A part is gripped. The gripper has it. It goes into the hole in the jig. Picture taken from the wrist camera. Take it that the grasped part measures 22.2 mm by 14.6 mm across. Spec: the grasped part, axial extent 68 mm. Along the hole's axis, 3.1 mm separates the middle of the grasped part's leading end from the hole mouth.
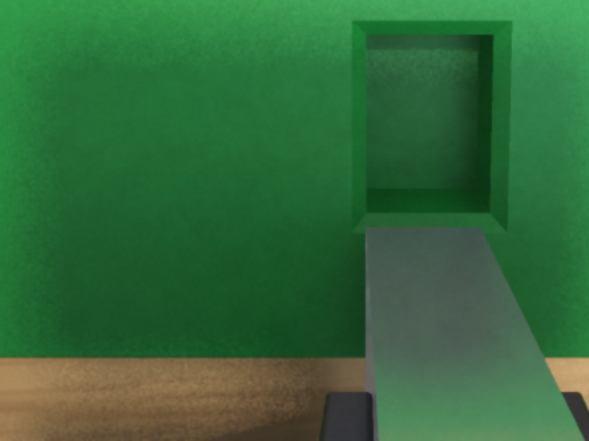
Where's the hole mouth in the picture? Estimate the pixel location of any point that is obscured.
[430, 128]

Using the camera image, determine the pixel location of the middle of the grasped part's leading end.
[421, 306]

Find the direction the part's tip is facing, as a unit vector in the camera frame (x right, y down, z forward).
[0.00, -0.11, 0.99]

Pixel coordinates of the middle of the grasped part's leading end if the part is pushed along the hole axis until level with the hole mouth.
[419, 296]

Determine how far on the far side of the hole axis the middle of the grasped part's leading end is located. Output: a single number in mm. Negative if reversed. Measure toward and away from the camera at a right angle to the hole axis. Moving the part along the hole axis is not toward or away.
21.7

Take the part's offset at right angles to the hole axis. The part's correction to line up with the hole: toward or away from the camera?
Toward
